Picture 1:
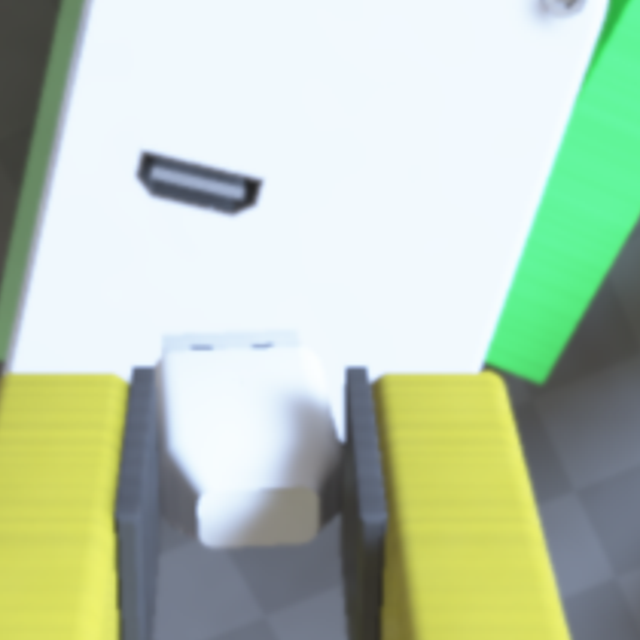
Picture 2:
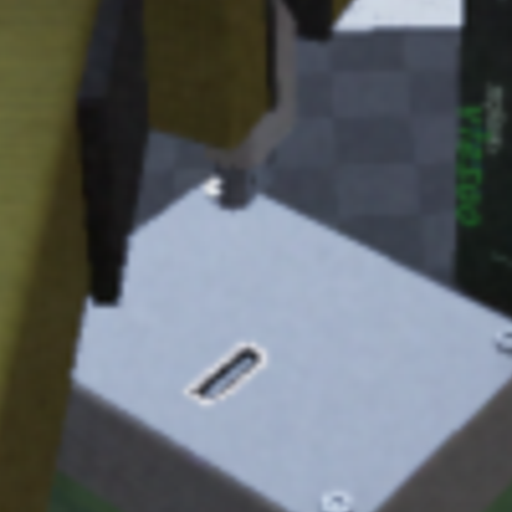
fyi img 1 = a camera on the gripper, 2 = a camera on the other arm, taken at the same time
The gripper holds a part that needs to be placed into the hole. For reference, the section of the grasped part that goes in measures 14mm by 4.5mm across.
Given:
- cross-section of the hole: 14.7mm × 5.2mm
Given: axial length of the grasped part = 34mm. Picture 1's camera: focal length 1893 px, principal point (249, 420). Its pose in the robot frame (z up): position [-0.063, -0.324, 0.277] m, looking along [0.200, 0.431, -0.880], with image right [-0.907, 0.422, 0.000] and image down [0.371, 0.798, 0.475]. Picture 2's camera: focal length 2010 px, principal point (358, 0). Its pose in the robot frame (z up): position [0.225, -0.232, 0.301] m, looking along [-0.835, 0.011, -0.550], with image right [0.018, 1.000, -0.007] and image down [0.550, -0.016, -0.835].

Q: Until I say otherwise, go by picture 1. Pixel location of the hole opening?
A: (197, 185)
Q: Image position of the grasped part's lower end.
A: (228, 350)
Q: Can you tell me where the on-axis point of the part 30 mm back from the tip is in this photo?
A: (254, 493)
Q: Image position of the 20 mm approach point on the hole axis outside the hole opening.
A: (193, 251)
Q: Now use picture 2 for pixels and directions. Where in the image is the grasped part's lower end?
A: (250, 189)
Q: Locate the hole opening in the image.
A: (229, 374)
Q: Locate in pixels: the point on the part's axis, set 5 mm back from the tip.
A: (249, 162)
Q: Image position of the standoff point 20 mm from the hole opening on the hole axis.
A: (224, 283)
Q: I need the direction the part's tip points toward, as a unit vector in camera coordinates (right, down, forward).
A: [-0.01, 0.88, 0.48]
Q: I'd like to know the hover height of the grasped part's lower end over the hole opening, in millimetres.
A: 37.7 mm
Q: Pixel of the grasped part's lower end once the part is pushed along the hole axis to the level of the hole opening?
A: (258, 364)
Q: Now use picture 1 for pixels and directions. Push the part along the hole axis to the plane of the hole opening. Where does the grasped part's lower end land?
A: (232, 212)
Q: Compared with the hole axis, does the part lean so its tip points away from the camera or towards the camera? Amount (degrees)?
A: Away, 1 degree
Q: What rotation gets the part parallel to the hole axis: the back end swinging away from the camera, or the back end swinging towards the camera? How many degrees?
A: Away, 1 degree
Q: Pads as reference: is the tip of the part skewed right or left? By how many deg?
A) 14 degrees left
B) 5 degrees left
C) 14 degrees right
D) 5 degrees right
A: B
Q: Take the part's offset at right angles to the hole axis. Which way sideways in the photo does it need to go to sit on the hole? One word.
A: left
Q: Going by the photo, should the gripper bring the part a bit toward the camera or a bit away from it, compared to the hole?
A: A bit toward the camera, 3.2 mm.
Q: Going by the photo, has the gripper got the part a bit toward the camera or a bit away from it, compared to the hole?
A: A bit away from the camera, 3.2 mm.
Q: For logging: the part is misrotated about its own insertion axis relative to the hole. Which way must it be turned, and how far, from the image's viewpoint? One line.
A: clockwise 14 degrees
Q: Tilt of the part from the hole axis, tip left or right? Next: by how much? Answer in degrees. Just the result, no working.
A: Left, 5 degrees
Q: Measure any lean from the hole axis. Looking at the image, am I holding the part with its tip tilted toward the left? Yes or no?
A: Yes
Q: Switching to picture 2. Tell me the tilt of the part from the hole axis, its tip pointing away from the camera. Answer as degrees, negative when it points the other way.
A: -5
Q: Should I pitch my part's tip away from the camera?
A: Yes.
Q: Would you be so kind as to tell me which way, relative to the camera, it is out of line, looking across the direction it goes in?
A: Away from the camera
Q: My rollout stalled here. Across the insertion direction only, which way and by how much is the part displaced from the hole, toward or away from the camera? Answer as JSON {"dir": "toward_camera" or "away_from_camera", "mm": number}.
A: {"dir": "away_from_camera", "mm": 2.0}
